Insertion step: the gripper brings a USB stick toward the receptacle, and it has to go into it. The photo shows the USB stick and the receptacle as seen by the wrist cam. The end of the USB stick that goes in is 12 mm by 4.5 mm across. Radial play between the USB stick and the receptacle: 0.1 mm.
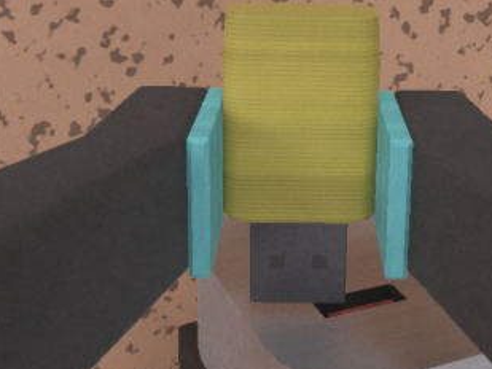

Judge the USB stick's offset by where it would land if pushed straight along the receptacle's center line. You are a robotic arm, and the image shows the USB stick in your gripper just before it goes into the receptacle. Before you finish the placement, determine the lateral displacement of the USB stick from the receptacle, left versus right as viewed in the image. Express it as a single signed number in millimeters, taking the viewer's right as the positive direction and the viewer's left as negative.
-8.1 mm

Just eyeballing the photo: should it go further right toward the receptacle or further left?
It should go further right.

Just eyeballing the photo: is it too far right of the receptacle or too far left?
It's too far left.

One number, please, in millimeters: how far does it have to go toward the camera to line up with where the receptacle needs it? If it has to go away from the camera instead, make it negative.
-3.4 mm

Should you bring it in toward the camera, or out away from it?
Out away from it

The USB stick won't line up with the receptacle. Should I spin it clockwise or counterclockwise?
Spin it 23.7° counterclockwise.

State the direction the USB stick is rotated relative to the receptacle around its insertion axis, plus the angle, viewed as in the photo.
clockwise, 23.7°

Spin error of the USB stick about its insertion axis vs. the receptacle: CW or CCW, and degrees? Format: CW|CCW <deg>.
CW 23.7
